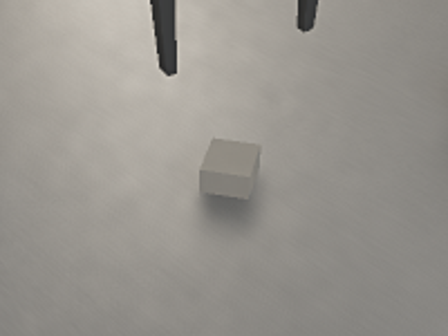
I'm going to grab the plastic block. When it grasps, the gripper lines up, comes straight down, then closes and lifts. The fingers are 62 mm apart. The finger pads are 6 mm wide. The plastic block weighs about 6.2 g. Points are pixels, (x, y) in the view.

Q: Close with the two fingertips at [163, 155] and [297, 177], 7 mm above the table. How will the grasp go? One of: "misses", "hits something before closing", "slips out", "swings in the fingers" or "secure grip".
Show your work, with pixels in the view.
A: Way in: clear.
The fingers overlap it by 5 mm from their tips.
Width at the pads: 22 mm
Once gripped, the pads press on it head-on.
Weight: about 6.2 g
Center of mass: [230, 168], 0 mm horizontally from the middle of where it's gripped
The pads can hold that.
Answer: secure grip
